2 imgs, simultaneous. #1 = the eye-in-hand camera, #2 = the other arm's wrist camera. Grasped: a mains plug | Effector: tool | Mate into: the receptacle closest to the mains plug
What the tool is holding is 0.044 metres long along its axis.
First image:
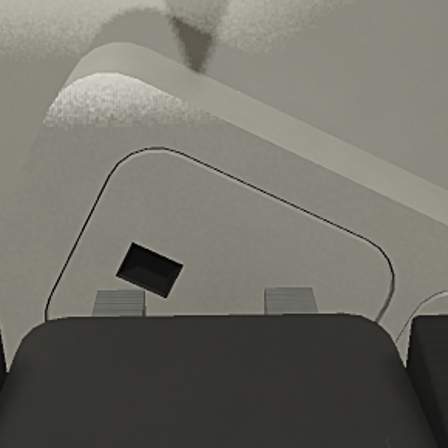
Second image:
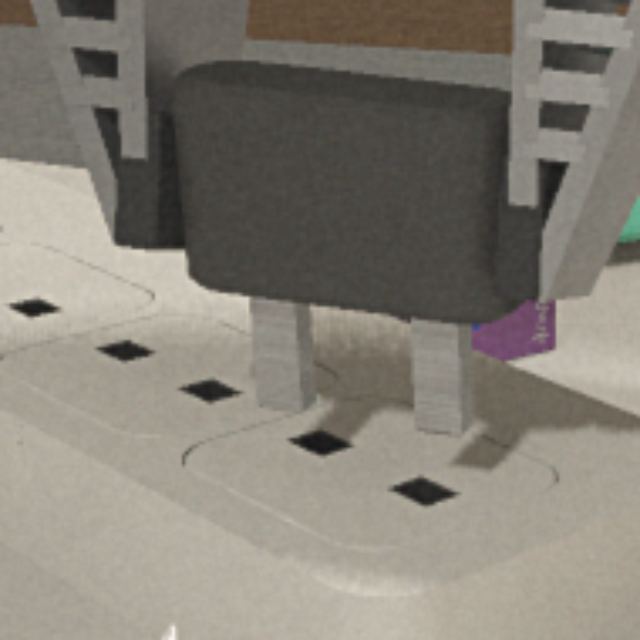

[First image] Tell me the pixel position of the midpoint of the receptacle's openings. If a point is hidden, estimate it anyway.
[218, 301]
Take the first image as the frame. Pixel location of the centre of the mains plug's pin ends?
[204, 300]
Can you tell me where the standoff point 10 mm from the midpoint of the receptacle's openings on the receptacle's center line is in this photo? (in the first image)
[220, 336]
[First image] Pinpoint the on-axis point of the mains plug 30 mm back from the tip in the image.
[207, 441]
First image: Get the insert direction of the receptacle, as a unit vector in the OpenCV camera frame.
[0.01, -0.22, 0.97]
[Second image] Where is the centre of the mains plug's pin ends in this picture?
[365, 418]
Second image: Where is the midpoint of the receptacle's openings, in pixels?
[371, 466]
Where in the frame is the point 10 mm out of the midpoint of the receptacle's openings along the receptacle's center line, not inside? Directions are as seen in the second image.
[367, 397]
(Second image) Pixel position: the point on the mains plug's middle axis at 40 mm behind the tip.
[349, 113]
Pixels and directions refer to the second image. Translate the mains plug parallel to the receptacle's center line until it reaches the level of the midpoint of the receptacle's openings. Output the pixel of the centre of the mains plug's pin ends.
[369, 482]
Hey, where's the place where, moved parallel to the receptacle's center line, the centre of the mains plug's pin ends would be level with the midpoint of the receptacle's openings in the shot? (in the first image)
[204, 271]
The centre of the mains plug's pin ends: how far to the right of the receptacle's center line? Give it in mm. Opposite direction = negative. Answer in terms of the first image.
-1.9
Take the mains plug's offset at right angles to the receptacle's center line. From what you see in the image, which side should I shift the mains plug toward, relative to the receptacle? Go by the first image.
The right
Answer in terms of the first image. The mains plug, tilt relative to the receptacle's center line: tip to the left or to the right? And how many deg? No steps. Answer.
0 deg
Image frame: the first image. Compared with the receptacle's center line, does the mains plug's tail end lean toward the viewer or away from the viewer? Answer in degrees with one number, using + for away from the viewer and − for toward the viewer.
1
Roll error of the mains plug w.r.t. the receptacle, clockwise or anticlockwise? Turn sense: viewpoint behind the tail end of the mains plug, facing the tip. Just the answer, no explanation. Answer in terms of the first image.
Anticlockwise
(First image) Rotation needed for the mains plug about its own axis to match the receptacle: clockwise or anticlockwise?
Clockwise
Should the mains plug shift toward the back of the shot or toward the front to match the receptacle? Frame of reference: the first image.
Toward the back
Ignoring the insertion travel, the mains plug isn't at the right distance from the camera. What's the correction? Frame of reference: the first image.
Move it farther from the camera.
